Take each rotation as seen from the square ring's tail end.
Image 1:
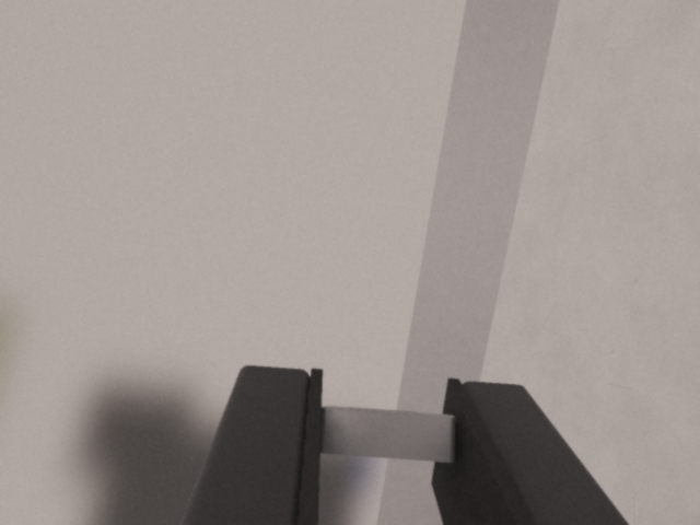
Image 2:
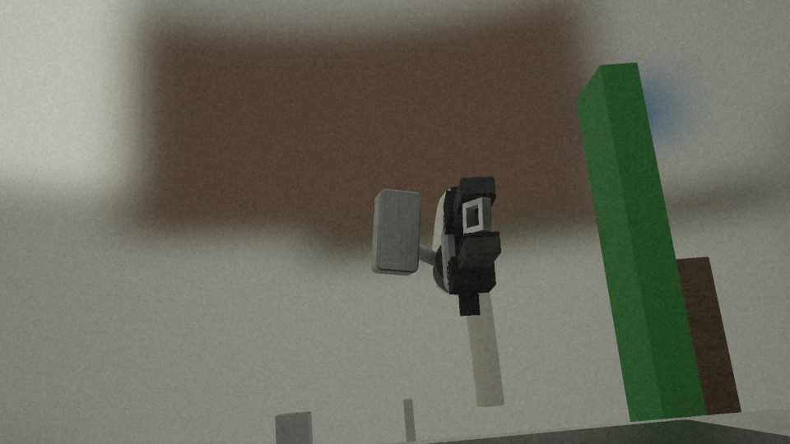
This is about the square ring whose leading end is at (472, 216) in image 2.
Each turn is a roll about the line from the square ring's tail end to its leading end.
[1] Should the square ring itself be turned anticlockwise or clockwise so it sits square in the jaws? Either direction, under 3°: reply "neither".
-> clockwise
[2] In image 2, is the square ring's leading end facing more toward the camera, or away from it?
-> toward
